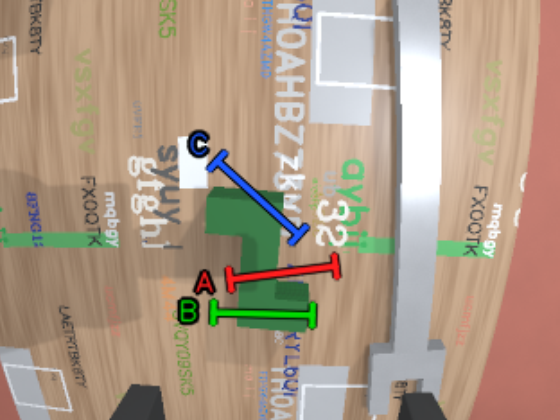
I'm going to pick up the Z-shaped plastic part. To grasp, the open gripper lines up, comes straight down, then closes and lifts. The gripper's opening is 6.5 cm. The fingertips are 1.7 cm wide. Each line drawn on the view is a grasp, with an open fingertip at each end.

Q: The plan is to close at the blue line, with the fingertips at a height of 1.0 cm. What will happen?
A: It slips out as the fingers close.
